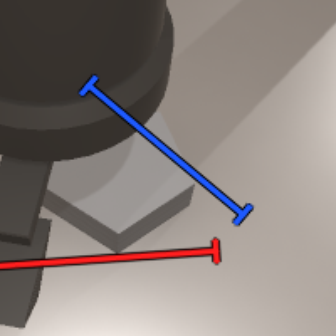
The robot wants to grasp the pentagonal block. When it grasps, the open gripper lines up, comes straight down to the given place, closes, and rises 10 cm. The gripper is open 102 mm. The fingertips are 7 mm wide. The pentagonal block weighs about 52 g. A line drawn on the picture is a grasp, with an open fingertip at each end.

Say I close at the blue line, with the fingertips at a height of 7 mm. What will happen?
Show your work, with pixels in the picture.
Open fingertips: (88, 85) and (242, 214)
Way in: clear.
The fingers overlap it by 12 mm from their tips.
They meet a corner or a slope.
That's too steep for friction to hold.
Answer: It slips out as the fingers close.
